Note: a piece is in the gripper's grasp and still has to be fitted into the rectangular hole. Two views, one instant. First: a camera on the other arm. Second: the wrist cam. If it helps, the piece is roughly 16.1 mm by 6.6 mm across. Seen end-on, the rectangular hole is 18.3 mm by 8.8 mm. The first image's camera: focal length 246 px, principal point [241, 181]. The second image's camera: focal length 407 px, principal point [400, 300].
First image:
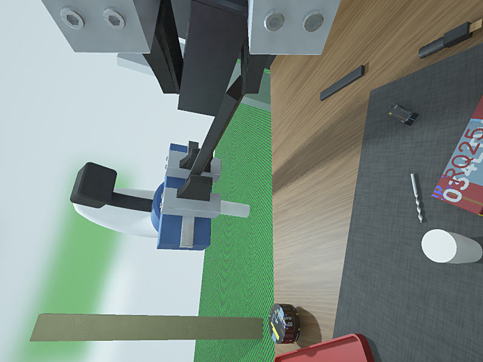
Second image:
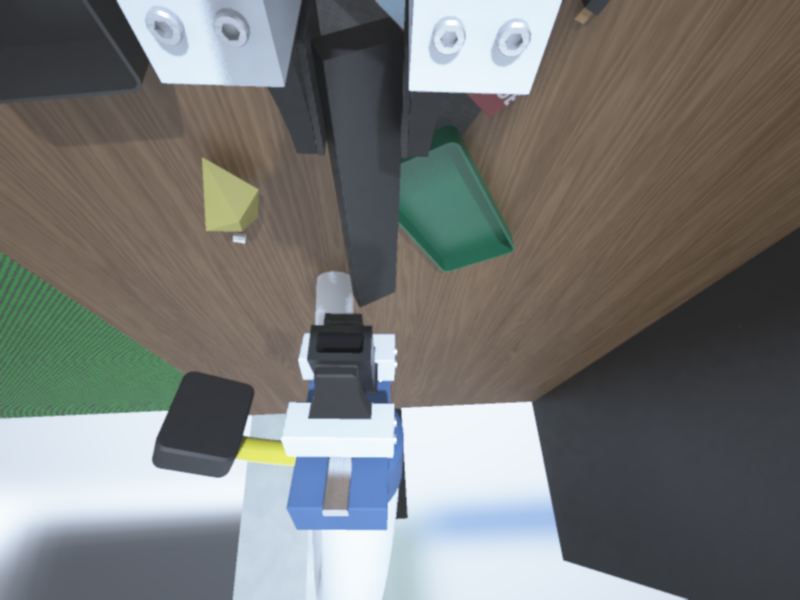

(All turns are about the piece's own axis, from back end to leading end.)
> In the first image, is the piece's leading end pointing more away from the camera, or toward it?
toward

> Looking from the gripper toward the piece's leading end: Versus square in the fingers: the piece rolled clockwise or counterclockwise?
counterclockwise
